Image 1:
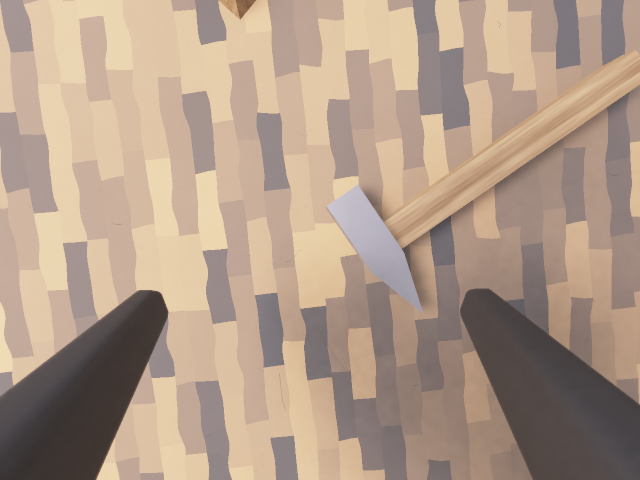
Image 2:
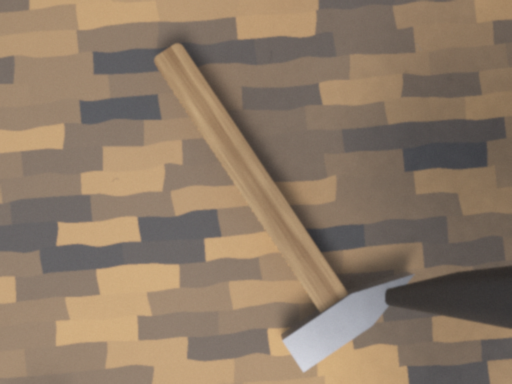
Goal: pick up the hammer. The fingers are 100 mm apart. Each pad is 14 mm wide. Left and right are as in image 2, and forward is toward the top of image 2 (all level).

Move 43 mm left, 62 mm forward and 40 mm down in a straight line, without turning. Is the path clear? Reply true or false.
true
